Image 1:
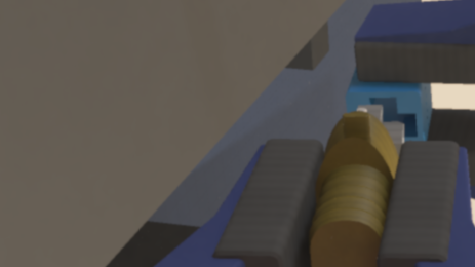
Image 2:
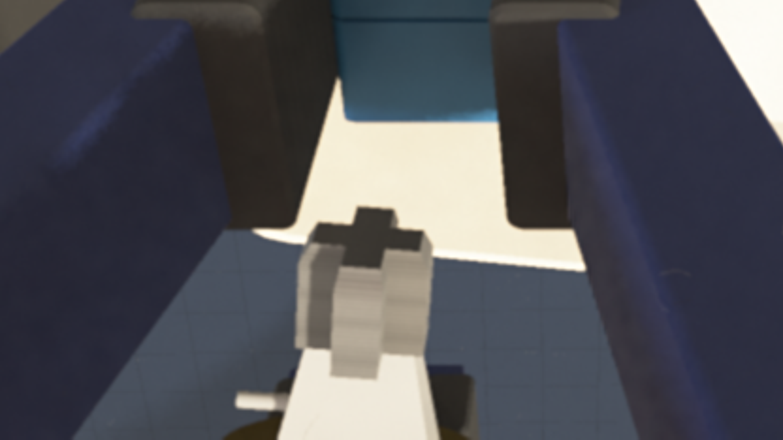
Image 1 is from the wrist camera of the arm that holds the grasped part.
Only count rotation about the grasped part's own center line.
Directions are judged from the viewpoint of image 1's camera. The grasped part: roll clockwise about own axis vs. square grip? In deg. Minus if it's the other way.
0.1
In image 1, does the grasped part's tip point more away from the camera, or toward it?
away
